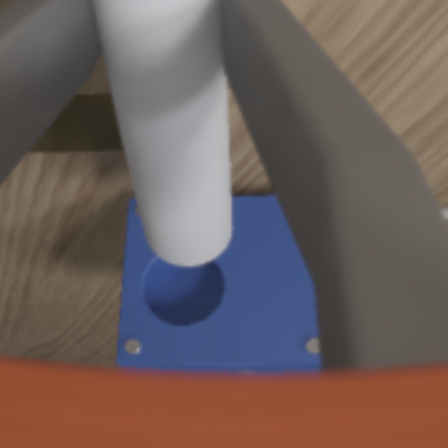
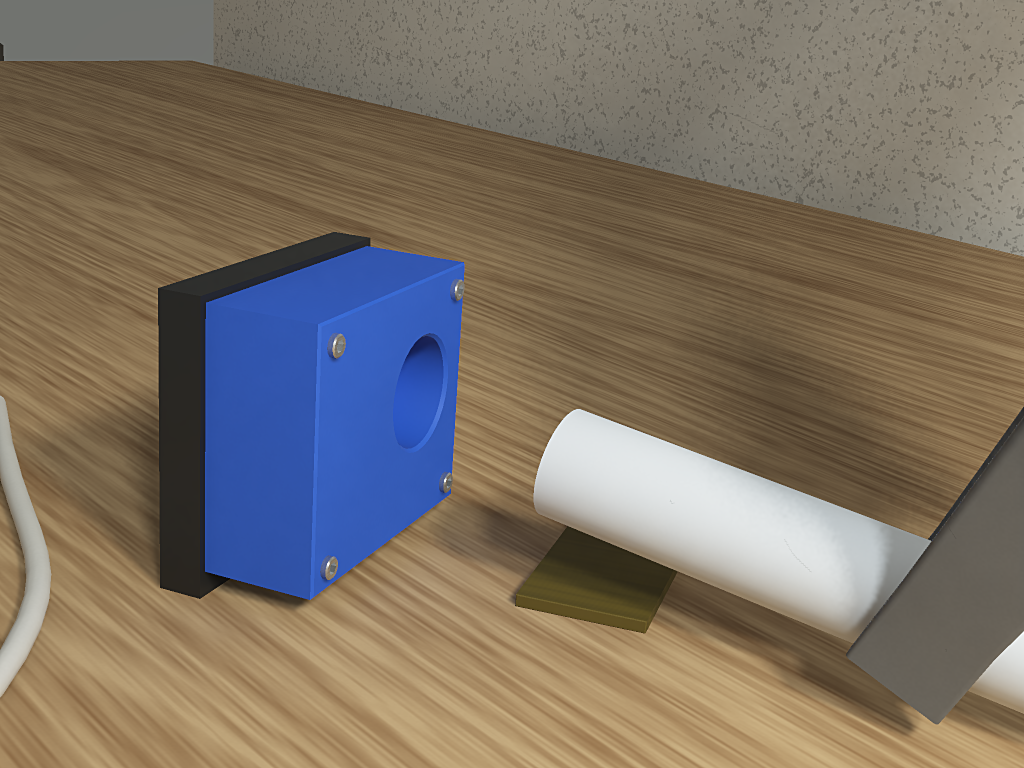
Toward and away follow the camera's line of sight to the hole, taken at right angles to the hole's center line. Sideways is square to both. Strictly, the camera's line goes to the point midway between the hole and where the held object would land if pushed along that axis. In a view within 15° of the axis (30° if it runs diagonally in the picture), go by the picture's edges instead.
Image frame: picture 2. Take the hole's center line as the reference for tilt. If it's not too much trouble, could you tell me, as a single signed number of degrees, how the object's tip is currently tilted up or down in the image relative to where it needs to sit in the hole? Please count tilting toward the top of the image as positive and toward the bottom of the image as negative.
+9°
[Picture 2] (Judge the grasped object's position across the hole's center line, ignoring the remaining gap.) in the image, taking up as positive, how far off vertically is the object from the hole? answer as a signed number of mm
-8.7 mm
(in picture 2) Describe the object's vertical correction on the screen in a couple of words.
Move it up
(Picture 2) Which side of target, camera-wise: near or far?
Near.
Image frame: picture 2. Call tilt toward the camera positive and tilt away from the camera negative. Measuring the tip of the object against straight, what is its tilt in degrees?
-2°
